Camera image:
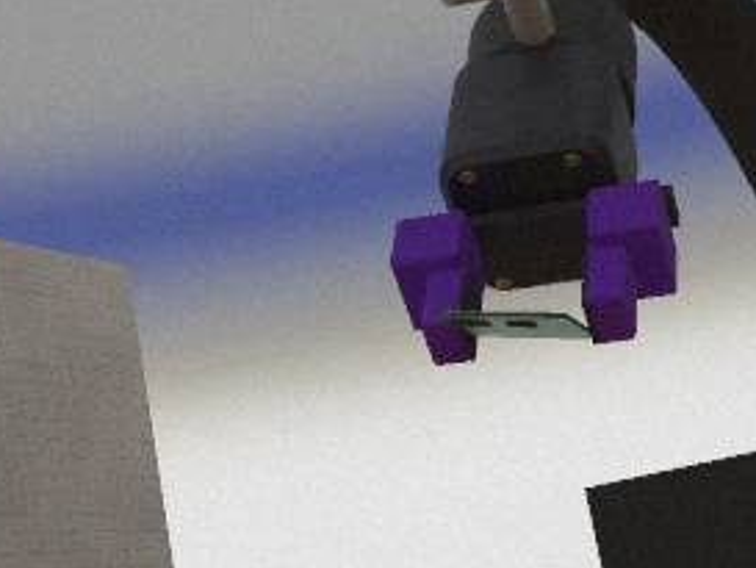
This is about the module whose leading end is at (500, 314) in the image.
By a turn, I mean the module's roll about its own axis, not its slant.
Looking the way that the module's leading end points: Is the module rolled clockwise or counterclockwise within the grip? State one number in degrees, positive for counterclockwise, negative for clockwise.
9
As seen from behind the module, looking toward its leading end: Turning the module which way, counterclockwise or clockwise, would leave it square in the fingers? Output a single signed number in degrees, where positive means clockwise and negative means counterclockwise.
9
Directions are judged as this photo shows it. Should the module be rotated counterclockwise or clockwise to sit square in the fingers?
Counterclockwise
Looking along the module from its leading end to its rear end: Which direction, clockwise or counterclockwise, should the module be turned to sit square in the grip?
Counterclockwise
